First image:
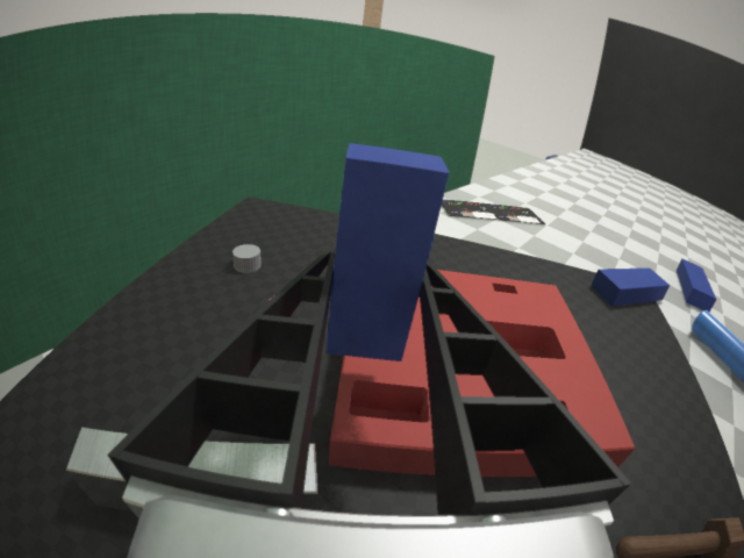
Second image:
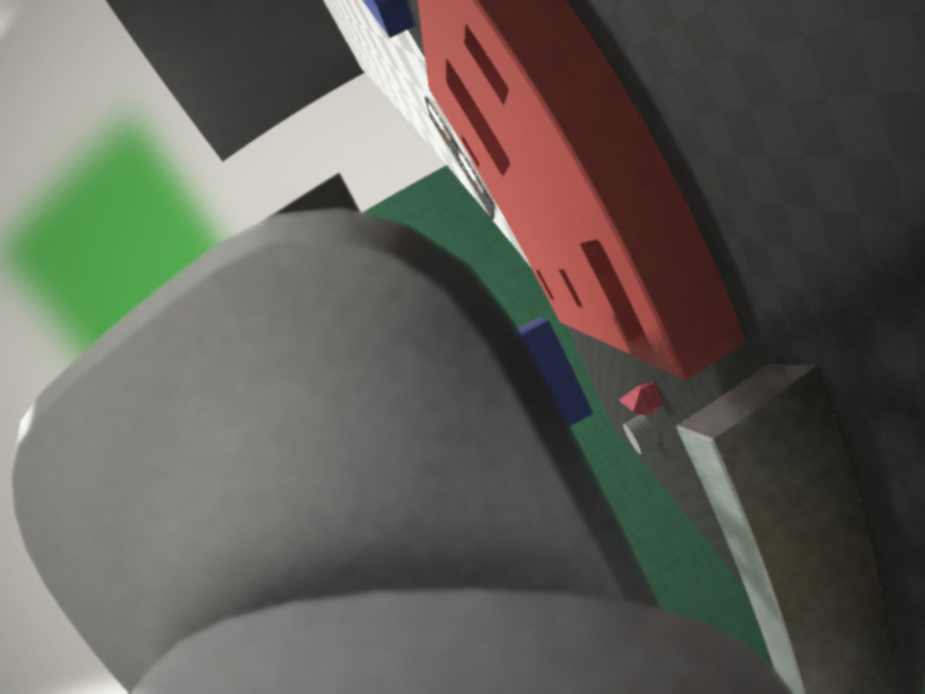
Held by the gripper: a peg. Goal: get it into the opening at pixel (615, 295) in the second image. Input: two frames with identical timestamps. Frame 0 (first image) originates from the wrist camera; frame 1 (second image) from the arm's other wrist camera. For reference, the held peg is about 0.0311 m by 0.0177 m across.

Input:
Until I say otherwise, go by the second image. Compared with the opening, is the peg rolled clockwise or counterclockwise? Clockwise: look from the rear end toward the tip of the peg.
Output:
Counterclockwise

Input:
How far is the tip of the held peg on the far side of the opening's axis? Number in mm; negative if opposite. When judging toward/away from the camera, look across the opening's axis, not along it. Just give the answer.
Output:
16.1

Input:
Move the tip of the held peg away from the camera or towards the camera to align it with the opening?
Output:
Towards

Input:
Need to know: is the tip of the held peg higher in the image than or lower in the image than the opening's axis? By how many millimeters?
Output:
Lower, 10.3 mm

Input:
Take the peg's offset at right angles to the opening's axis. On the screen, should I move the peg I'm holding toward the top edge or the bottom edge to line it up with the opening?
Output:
top

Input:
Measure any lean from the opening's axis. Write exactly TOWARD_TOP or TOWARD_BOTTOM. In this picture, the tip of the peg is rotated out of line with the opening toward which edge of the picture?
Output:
TOWARD_BOTTOM

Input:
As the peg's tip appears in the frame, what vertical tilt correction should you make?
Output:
Tip tilted up
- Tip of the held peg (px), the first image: (364, 342)
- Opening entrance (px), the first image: (390, 401)
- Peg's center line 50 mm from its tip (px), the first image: (383, 236)
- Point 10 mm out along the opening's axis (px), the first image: (393, 385)
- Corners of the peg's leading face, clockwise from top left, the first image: (329, 324), (400, 332), (402, 361), (325, 353)
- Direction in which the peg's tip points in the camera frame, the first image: [-0.14, 0.82, 0.55]
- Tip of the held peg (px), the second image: (565, 364)
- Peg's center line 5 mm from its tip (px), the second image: (551, 371)
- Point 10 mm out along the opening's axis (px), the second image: (585, 312)
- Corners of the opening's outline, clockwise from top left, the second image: (578, 243), (598, 238), (653, 352), (628, 342)
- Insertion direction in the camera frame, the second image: [0.87, -0.49, -0.05]
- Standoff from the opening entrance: 20.0 mm
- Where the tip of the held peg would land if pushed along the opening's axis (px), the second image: (620, 332)
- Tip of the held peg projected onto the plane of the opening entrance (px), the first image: (360, 375)

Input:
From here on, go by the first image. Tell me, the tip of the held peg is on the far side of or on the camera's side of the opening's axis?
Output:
Far side

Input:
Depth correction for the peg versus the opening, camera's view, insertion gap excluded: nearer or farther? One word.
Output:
nearer
